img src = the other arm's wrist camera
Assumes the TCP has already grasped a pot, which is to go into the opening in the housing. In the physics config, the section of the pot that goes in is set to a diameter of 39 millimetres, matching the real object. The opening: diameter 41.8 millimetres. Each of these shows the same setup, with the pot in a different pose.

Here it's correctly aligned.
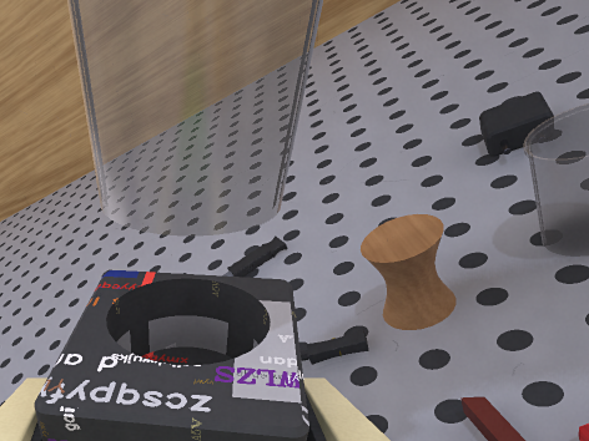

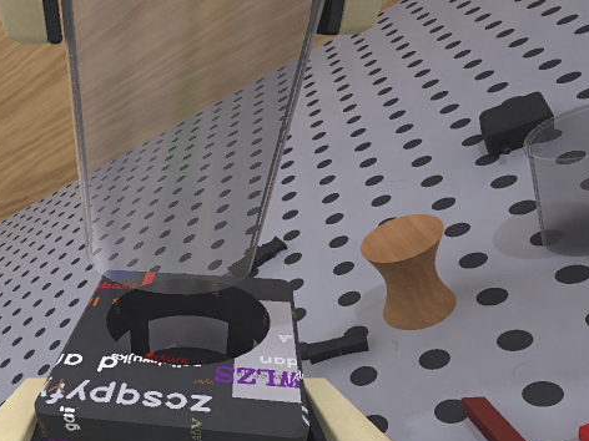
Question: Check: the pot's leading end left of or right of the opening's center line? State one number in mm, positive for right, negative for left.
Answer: -4.6

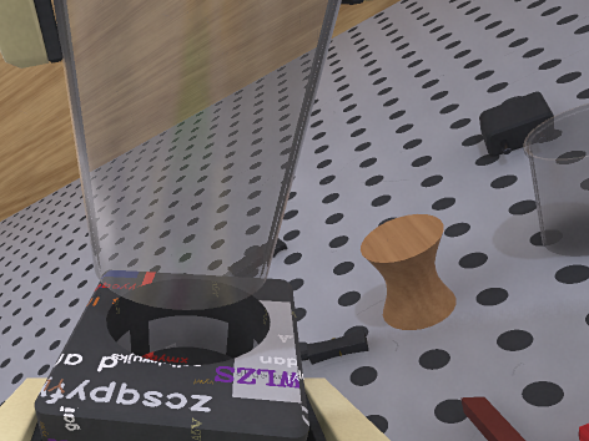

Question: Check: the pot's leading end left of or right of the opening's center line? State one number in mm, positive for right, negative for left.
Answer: -1.9
